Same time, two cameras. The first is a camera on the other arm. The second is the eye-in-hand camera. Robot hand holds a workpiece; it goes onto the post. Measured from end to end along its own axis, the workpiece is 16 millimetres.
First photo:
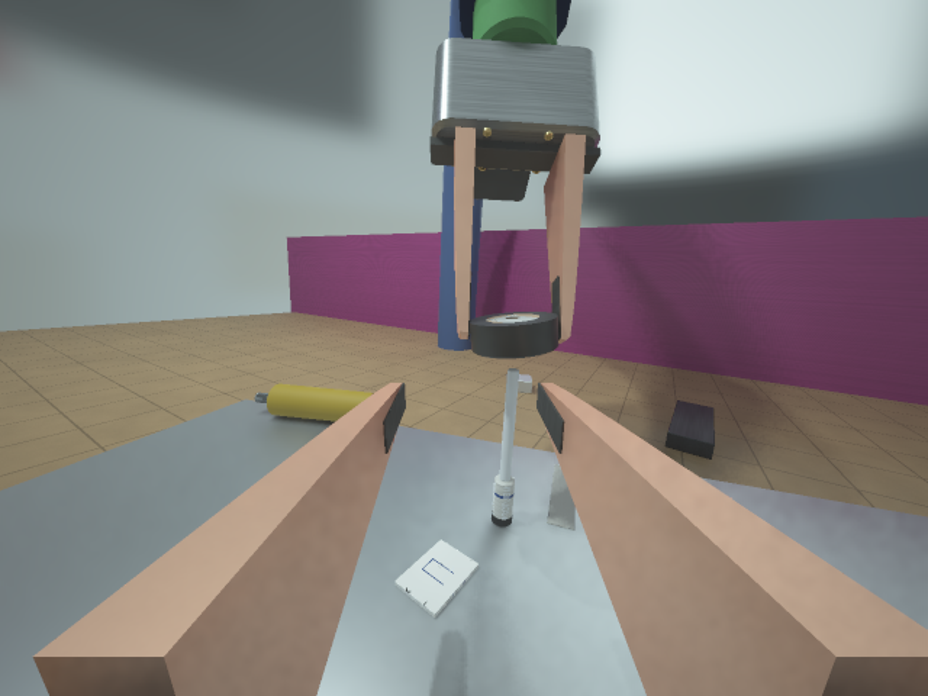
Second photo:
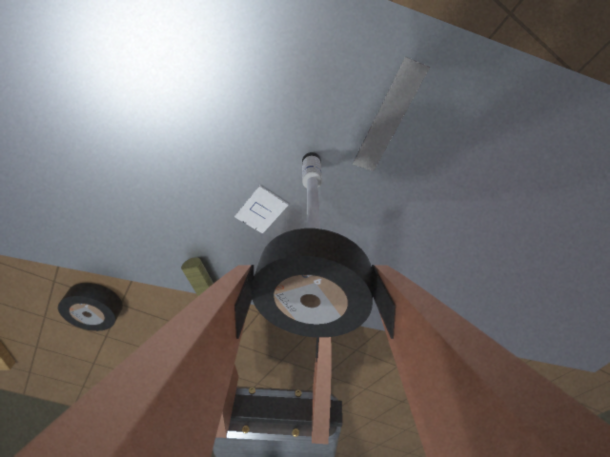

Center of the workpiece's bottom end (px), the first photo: [514, 347]
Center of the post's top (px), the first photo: [513, 369]
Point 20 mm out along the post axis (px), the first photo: [516, 331]
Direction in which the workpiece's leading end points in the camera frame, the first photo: [0.09, 0.97, 0.23]
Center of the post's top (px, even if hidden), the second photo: [314, 255]
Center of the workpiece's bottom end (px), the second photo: [315, 270]
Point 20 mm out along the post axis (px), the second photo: [315, 290]
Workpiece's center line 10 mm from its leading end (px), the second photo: [312, 289]
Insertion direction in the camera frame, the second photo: [0.00, -0.60, 0.80]
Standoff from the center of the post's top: 11.3 mm
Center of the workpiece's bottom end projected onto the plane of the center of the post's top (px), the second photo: [314, 252]
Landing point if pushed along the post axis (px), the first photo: [512, 368]
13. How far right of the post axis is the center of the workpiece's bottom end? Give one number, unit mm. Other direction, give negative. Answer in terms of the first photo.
-0.5
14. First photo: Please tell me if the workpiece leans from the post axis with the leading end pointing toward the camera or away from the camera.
Away
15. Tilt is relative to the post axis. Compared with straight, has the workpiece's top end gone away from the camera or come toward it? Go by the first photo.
Toward
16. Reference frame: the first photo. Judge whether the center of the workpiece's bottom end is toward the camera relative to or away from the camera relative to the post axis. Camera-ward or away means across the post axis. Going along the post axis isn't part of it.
Away
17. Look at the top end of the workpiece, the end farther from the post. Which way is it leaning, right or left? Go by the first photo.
Left
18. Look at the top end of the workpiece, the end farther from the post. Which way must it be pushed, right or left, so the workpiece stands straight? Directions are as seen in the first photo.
Right
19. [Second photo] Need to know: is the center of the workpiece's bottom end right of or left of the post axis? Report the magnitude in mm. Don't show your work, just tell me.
0.0 mm
